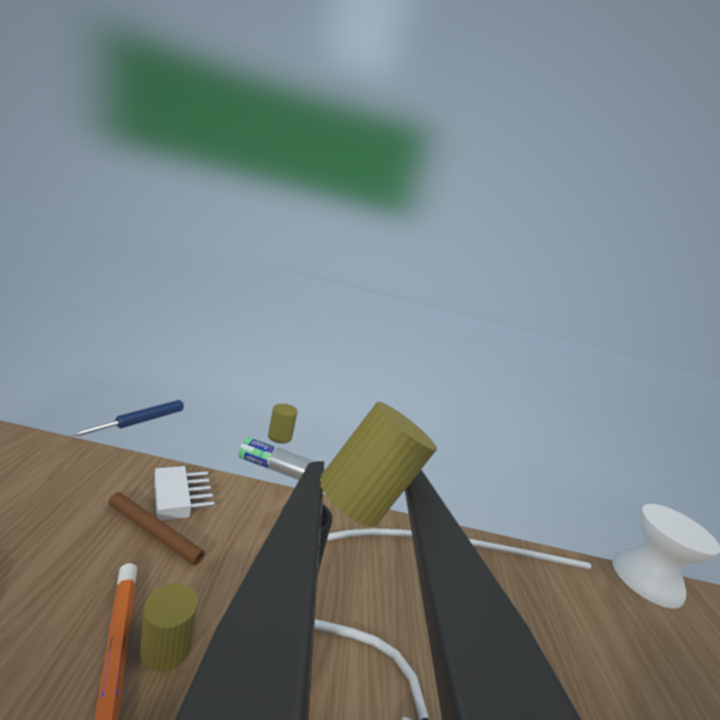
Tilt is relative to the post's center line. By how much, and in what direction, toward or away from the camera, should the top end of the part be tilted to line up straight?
13° toward the camera
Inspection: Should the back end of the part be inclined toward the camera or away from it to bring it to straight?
The back end should be inclined 13° toward the camera.
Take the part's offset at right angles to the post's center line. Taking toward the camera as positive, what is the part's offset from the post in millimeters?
5.5 mm
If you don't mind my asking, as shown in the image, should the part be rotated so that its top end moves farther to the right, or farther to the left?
Its top end should move 22° farther to the left.
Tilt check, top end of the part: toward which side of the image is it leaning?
Right
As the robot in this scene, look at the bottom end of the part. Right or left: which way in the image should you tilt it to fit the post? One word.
right
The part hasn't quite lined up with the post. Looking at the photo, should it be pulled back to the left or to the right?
It should be pulled back to the left.
